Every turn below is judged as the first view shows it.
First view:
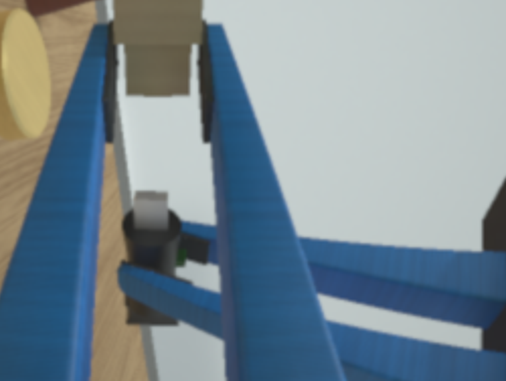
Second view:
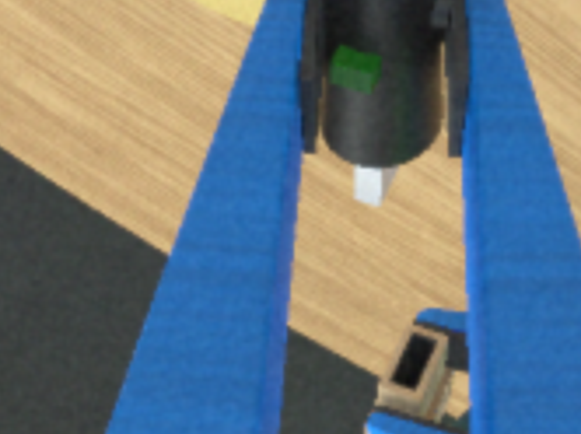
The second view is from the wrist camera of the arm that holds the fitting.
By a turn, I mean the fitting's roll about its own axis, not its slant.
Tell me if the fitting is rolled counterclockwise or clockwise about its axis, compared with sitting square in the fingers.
Counterclockwise
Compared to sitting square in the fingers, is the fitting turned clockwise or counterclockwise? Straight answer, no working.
Counterclockwise
